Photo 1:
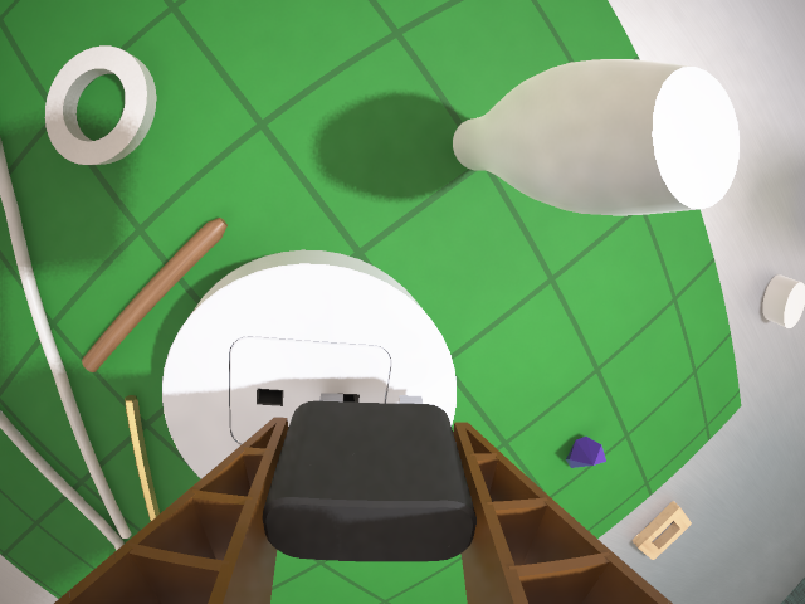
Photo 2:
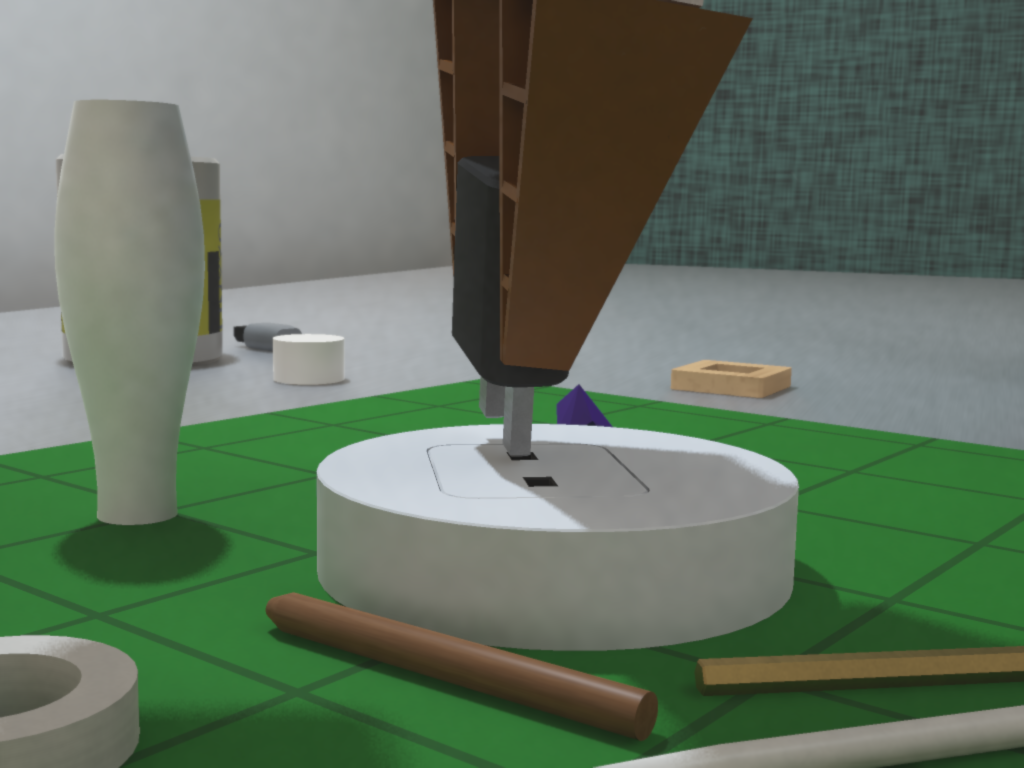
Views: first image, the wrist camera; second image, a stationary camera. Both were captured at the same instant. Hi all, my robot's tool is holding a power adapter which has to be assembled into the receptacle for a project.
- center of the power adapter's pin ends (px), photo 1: [371, 399]
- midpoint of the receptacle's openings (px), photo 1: [308, 399]
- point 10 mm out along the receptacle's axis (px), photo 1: [309, 418]
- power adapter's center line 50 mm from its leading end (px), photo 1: [369, 527]
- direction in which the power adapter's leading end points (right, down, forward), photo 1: [-0.05, -0.29, 0.96]
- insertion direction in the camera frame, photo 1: [-0.21, -0.30, 0.93]
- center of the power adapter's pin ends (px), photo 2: [503, 431]
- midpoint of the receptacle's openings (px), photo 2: [530, 468]
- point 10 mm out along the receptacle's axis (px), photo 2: [532, 415]
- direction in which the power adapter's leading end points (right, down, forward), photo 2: [-0.05, 0.95, 0.31]
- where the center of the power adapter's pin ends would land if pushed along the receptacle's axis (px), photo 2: [502, 449]
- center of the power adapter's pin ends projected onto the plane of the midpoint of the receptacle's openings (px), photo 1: [369, 393]
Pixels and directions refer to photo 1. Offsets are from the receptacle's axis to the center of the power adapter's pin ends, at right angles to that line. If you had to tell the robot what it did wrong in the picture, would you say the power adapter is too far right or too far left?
I'd say it's too far right.
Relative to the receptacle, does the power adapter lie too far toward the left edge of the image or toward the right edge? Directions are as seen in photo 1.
It lies too far toward the right edge.
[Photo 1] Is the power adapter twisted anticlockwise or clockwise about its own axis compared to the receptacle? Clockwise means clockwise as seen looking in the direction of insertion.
anticlockwise
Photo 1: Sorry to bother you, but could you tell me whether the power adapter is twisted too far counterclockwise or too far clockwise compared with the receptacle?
Counterclockwise
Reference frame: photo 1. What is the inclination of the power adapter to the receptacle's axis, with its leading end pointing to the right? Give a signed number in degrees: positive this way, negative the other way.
9.2
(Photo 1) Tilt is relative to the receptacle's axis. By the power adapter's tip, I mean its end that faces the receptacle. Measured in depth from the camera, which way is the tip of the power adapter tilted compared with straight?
Away from the camera
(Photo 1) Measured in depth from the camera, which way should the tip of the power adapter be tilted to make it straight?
Toward the camera
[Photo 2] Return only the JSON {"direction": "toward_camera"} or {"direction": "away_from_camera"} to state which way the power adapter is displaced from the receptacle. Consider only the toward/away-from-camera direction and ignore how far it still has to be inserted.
{"direction": "away_from_camera"}
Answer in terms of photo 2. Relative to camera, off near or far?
Far
